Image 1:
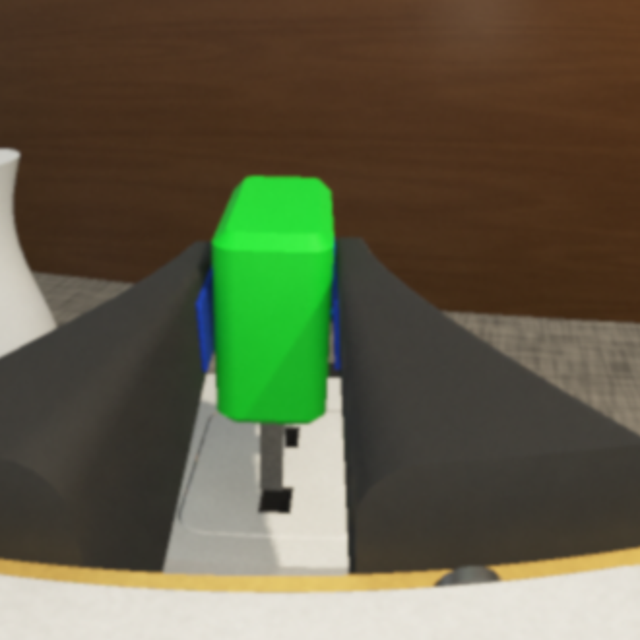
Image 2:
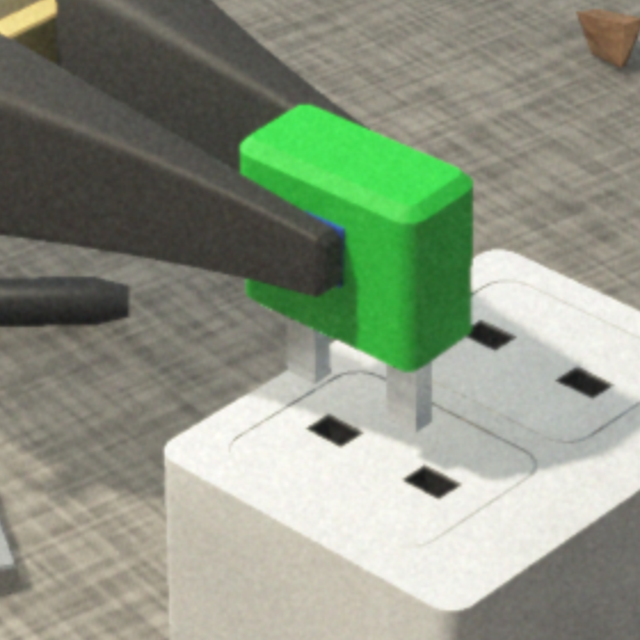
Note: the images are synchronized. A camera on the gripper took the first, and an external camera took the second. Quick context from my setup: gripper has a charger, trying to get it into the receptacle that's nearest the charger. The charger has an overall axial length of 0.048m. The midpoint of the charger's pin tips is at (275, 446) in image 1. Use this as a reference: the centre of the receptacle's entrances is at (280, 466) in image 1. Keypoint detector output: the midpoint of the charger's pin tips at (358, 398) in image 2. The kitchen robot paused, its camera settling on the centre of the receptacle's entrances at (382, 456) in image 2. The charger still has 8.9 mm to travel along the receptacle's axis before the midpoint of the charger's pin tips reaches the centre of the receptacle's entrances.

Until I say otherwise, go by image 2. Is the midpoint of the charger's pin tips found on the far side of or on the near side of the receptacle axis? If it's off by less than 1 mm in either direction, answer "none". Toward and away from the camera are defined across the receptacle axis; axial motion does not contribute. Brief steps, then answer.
Image 2: leading end at (358, 398), receptacle at (382, 456)
Image 1: leading end at (275, 446), receptacle at (280, 466)
Let g be the gap along the axis, d the offset away from image 2's camera, and s the offset to the right in image 2
s ≈ -4.2 mm
In image 2 it looks 9.6 mm out along the axis: 0.81 g + 0.58 d = 9.6
In image 1 it looks 3.7 mm out along the axis: 0.81 g - 0.35 d + 0.48 s = 3.7
Solving: g = 8.9 mm, d = 4.2 mm
So: Far side
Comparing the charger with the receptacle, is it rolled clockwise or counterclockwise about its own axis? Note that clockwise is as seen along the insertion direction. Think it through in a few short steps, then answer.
Across its leading end, its midline runs from (295, 367) to (423, 429)
Matched to the receptacle, that would run from (297, 366) to (421, 431)
So it's rolled about 2° counterclockwise
So: Counterclockwise
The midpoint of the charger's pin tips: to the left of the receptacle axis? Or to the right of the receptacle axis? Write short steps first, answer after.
Leading end at (358, 398), receptacle at (382, 456)
Gap along the axis ≈ 8.9 mm
Pushed straight in, it lands at (358, 441)
Its miss has a component of 24.8 px left
Scale that way ≈ 5.91 px/mm
Offset = 24.8 / 5.91 = 4.2 mm
So: Left
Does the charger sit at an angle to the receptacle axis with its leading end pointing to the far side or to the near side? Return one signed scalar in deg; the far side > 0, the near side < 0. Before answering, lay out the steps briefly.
Leading end at (358, 398)
30 mm back along its center line: (356, 249)
If it were straight, that would be at (360, 246)
The difference has a component of 2.4 px to the near side
At about 3.25 px/mm, that's 2.4 / 3.25 = 0.7 mm
Its back end leans asin(0.7 / 30) = 1° that way, so its leading end points to the far side
So: 1
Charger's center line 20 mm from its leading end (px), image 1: (276, 354)
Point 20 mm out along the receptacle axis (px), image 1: (278, 381)
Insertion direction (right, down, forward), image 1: [0.01, 0.96, 0.28]
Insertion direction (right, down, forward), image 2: [0.02, 0.80, 0.60]
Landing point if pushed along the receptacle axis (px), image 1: (276, 483)
